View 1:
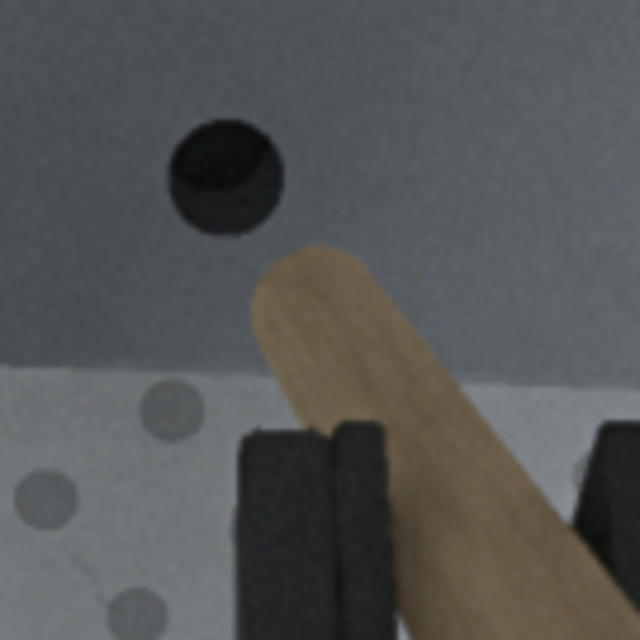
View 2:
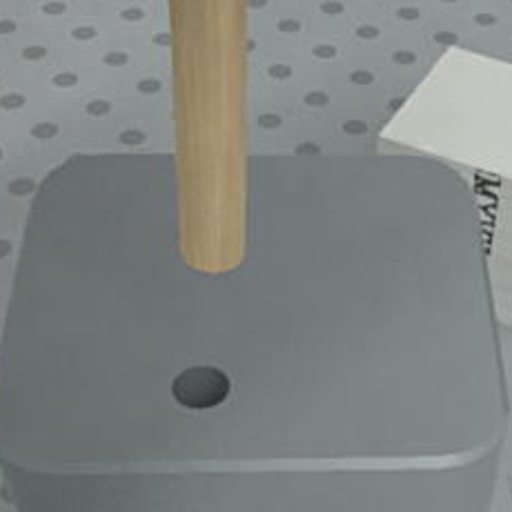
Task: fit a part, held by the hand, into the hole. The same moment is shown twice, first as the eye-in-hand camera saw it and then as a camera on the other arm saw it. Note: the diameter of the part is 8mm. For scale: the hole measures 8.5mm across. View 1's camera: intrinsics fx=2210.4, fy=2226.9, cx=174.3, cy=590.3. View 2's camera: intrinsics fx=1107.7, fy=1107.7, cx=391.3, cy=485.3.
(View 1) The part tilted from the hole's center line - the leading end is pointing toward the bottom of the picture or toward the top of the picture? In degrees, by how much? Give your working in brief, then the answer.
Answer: Leading end at x=316, y=311
50 mm back along its center line: x=510, y=615
If it were straight, that would be at x=426, y=624
The difference has a component of 7.0 px toward the top of the picture
At about 23.54 px/mm, that's 7.0 / 23.54 = 0.3 mm
Its rear end leans asin(0.3 / 50) = 0° that way
Answer: 0°
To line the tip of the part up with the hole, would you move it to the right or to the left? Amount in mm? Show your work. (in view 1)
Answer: Leading end at x=316, y=311, hole at x=226, y=178
Gap along the axis ≈ 28.4 mm
Pushed straight in, it lands at x=282, y=214
Its miss has a component of 56.3 px to the right
Scale that way ≈ 13.78 px/mm
Offset = 56.3 / 13.78 = 4.1 mm
Answer: left, 4.1 mm
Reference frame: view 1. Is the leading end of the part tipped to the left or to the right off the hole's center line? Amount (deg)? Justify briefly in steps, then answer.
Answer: Leading end at x=316, y=311
50 mm back along its center line: x=510, y=615
If it were straight, that would be at x=426, y=624
The difference has a component of 84.4 px to the right
At about 25.08 px/mm, that's 84.4 / 25.08 = 3.4 mm
Its rear end leans asin(3.4 / 50) = 4° that way, so its leading end points to the left
Answer: left, 4°
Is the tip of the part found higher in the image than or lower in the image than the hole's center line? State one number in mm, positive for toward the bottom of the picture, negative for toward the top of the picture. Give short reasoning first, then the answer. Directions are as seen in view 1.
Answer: Leading end at x=316, y=311, hole at x=226, y=178
Gap along the axis ≈ 28.4 mm
Pushed straight in, it lands at x=282, y=214
Its miss has a component of 36.5 px toward the bottom of the picture
Scale that way ≈ 13.84 px/mm
Offset = 36.5 / 13.84 = 2.6 mm
Answer: 2.6
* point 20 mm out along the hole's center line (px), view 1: x=241, y=238
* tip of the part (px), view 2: x=213, y=250
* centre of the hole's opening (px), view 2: x=201, y=387
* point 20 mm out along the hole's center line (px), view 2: x=187, y=286
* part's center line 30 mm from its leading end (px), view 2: x=208, y=29
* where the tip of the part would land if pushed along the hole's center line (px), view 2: x=229, y=399
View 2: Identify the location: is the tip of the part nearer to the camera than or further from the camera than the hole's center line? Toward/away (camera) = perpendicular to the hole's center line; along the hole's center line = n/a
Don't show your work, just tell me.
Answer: nearer
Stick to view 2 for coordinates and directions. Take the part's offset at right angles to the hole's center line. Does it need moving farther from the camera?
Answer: Yes.
